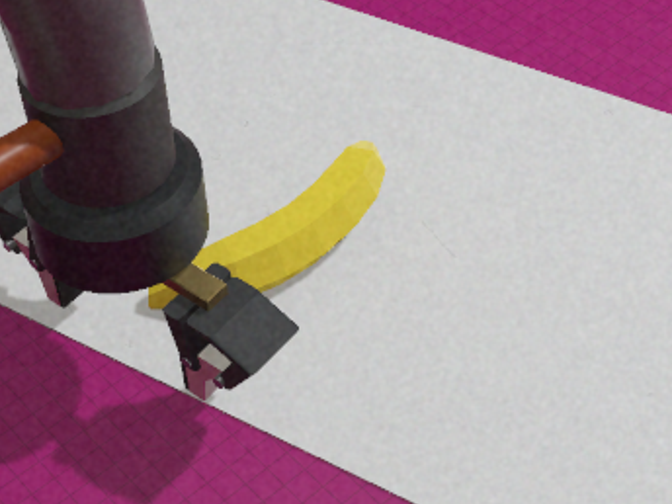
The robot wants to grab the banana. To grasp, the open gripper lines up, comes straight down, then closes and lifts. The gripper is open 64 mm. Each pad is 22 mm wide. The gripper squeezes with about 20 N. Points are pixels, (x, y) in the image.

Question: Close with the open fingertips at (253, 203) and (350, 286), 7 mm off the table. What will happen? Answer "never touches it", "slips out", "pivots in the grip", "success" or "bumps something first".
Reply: success
